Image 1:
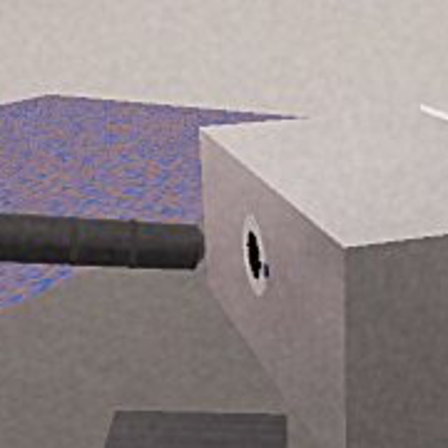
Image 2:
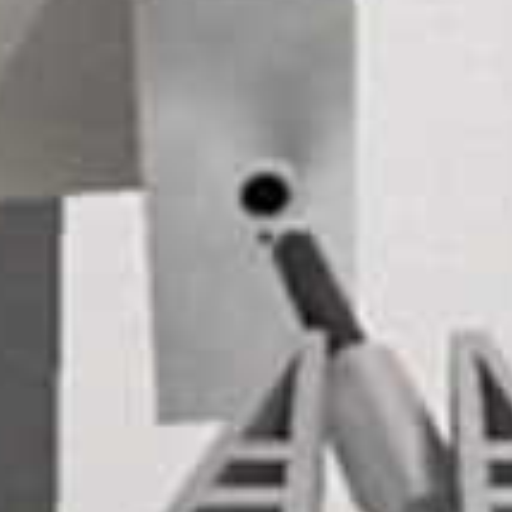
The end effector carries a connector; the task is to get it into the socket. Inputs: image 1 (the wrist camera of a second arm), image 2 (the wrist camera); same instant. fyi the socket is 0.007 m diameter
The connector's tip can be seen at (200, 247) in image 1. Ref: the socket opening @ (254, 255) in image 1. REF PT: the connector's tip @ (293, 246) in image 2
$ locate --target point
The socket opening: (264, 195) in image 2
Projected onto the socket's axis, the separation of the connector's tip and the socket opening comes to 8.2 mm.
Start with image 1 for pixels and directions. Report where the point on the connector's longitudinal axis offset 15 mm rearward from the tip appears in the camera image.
(87, 241)

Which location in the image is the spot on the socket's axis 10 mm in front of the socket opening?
(184, 264)

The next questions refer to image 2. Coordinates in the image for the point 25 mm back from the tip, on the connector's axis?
(346, 360)

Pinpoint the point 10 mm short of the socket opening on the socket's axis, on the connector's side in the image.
(268, 235)

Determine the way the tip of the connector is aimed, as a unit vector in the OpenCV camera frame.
[-0.30, -0.29, 0.91]

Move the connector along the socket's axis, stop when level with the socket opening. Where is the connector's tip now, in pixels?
(289, 214)

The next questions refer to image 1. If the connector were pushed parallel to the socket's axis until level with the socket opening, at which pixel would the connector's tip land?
(259, 240)

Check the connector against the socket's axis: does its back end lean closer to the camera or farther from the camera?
closer

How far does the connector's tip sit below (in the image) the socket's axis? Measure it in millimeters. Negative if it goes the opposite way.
-2.0

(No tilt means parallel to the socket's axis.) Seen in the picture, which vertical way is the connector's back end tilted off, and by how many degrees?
Up, 10°

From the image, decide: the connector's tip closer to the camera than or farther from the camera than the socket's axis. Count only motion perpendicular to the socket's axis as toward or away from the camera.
closer

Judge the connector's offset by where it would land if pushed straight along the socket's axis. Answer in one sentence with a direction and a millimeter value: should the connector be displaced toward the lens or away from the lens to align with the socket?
It should be displaced 3.9 mm away from the lens.

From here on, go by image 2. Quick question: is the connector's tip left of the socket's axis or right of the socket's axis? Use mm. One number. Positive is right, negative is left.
3.0

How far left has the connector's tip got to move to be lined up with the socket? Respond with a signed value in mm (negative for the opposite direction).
3.0
